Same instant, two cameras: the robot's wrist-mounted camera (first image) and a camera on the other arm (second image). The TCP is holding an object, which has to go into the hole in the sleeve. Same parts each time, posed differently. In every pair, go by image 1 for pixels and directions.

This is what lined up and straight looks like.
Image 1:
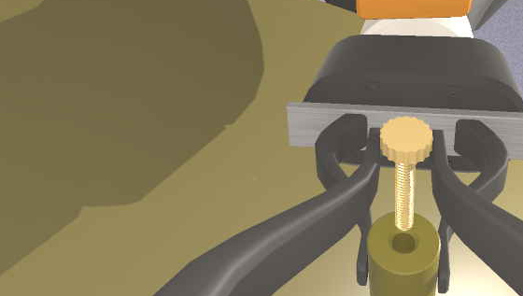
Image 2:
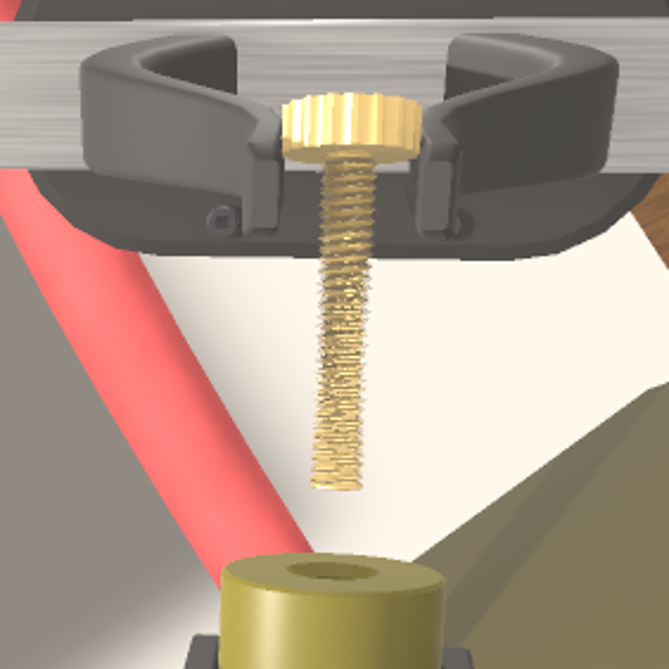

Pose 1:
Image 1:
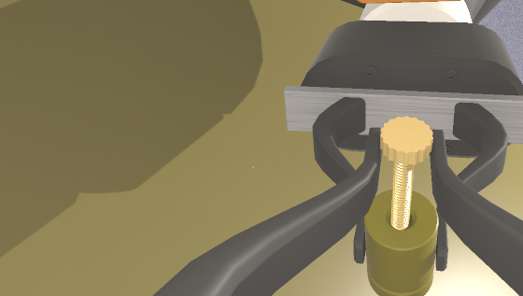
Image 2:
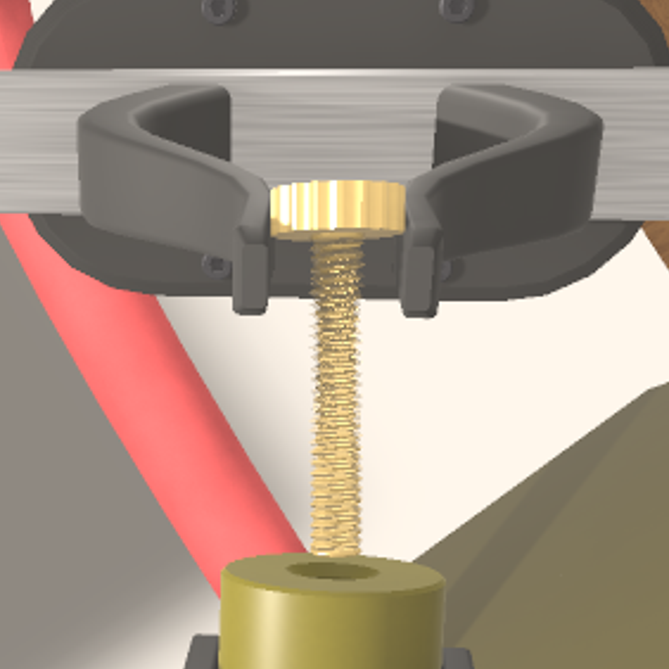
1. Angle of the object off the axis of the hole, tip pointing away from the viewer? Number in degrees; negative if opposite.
0
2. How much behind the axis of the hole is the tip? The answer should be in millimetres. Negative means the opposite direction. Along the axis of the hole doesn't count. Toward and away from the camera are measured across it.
-2.8
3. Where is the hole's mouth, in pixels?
[401, 216]
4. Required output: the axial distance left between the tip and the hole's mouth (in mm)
1.2
